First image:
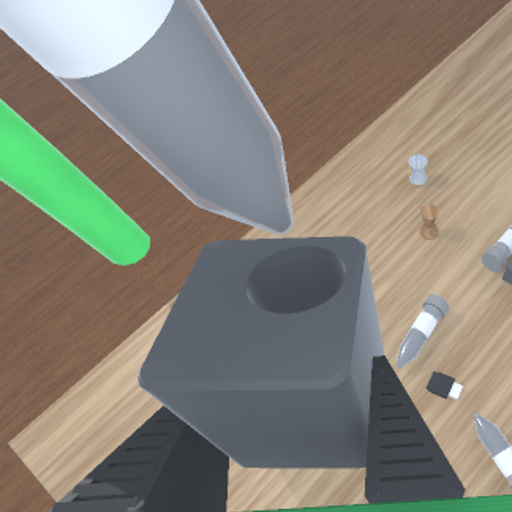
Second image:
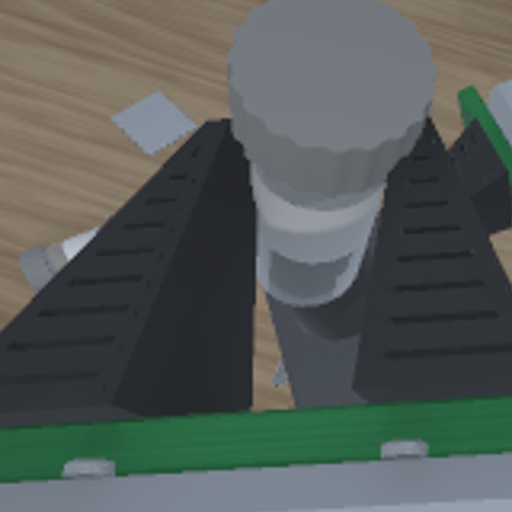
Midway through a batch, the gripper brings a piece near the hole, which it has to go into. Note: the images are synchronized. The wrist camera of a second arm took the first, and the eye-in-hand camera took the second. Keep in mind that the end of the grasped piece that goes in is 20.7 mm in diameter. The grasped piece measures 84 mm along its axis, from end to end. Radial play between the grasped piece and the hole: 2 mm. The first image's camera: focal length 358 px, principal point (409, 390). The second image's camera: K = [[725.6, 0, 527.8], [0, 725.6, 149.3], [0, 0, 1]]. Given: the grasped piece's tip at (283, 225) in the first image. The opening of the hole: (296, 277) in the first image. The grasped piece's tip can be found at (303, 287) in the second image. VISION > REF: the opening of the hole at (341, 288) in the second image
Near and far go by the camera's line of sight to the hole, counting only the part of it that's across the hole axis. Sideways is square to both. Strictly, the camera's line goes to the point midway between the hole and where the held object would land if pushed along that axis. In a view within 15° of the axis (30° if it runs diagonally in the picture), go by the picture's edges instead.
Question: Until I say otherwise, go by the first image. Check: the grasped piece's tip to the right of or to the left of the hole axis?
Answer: Right
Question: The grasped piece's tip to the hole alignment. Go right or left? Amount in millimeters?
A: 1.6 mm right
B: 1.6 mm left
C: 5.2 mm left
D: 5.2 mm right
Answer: B
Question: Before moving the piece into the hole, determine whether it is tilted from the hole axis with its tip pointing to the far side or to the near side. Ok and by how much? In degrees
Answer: 16° to the far side
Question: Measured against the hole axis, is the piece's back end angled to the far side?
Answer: No
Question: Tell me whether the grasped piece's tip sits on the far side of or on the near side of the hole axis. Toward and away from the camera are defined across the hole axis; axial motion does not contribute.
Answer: Far side
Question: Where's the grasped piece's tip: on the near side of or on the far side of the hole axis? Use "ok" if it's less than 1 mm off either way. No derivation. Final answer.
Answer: Far side
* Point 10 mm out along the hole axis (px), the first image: (282, 241)
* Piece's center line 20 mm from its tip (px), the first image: (225, 154)
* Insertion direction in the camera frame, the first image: [0.05, 0.53, 0.85]
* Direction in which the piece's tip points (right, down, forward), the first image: [0.19, 0.20, 0.96]
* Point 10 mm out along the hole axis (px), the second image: (327, 273)
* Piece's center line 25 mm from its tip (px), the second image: (309, 244)
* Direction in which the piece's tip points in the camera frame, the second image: [-0.30, 0.49, 0.82]
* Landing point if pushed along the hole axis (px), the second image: (317, 302)
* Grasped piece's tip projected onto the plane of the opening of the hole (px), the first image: (297, 261)
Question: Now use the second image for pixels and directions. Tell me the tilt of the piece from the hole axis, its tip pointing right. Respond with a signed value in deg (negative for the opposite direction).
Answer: -22
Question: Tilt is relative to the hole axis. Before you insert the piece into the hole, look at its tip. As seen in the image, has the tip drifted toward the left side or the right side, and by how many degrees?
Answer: The left side, 22 degrees
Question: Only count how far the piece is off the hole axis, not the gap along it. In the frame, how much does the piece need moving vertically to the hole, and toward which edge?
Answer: 3.3 mm, toward the top edge
